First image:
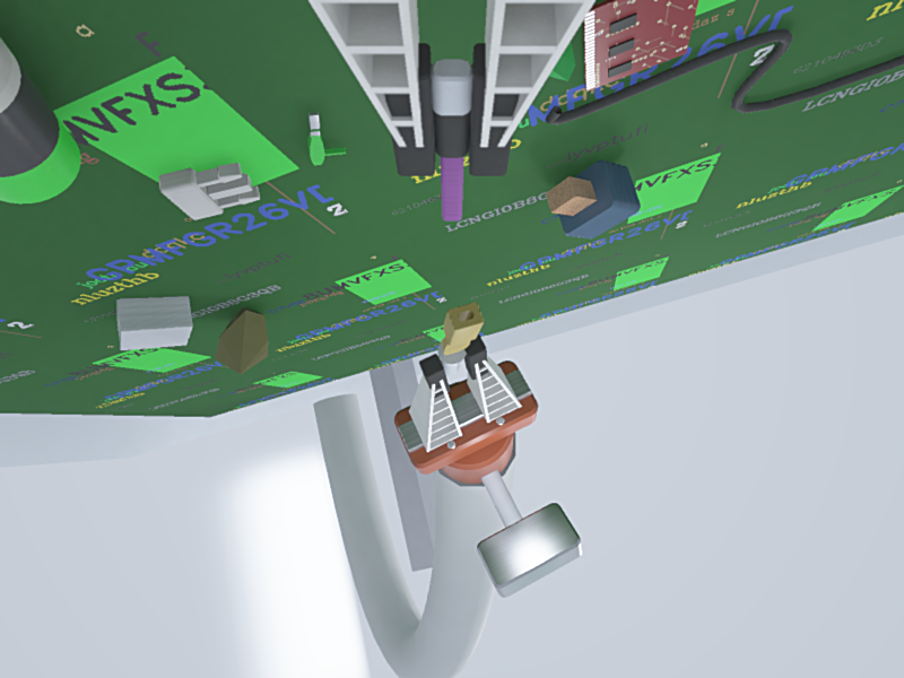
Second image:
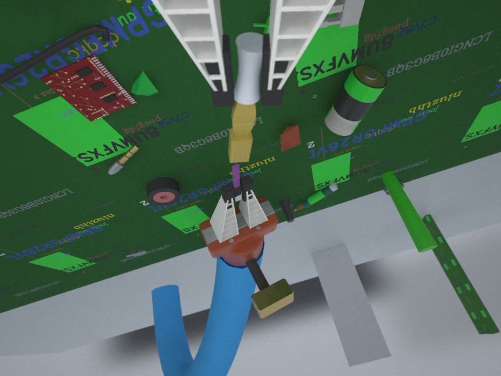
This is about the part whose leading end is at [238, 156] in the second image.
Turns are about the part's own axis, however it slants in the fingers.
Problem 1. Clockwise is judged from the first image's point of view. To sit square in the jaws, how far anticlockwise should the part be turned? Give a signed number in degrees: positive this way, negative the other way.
8

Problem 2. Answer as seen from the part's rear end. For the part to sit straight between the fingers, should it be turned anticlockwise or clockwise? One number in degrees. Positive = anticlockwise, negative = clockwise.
-8

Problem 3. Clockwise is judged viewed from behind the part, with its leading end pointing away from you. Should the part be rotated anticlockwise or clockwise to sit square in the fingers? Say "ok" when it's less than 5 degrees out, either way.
clockwise
